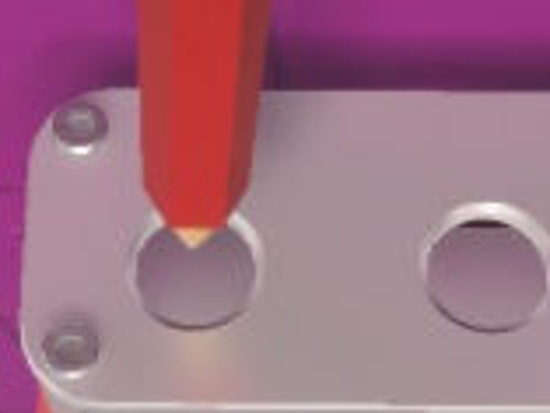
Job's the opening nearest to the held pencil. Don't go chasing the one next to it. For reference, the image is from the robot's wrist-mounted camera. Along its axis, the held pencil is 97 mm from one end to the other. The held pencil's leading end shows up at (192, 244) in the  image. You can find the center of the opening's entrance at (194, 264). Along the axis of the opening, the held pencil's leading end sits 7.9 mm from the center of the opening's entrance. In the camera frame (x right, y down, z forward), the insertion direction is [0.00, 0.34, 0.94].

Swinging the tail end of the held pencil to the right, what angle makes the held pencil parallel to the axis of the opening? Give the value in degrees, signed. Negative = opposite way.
-2

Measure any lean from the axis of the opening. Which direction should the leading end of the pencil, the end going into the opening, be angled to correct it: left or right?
right

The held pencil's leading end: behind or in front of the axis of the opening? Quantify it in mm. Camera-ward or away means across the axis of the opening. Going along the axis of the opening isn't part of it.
in front, 0.7 mm

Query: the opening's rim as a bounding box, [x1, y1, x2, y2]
[133, 207, 255, 322]

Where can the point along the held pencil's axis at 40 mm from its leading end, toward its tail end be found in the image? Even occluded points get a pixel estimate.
(201, 64)

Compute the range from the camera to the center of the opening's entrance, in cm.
18.5 cm

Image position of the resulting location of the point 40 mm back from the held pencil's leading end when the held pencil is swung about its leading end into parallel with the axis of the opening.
(180, 65)

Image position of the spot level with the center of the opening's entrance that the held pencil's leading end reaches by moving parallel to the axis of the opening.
(194, 271)
